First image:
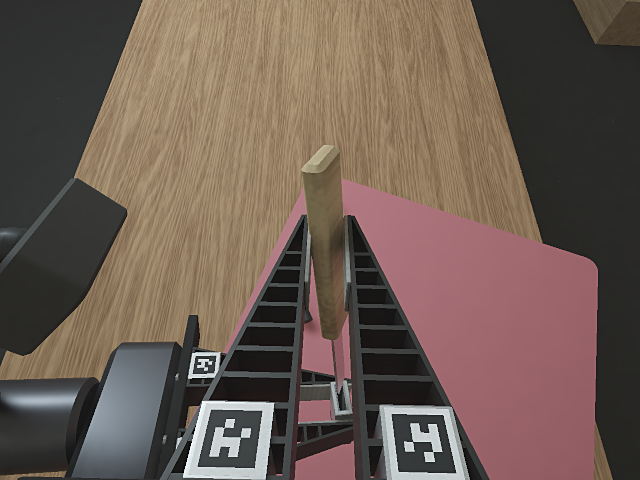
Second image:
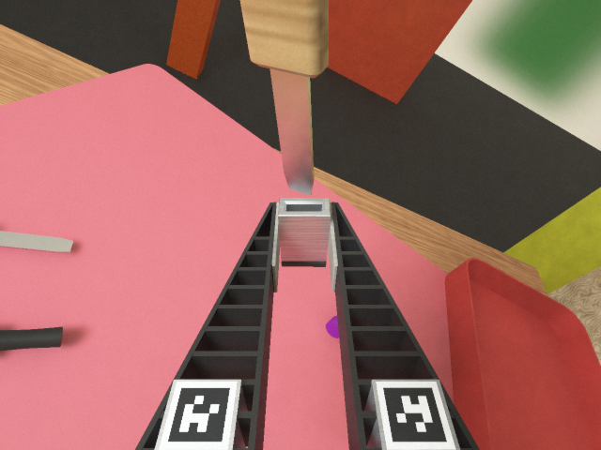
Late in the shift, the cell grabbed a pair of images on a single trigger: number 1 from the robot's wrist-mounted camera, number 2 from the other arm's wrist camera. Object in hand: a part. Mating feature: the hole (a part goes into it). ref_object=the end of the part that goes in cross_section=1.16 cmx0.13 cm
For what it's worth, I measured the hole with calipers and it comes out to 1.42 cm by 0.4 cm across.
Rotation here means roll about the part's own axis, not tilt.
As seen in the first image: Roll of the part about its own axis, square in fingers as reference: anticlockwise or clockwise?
clockwise
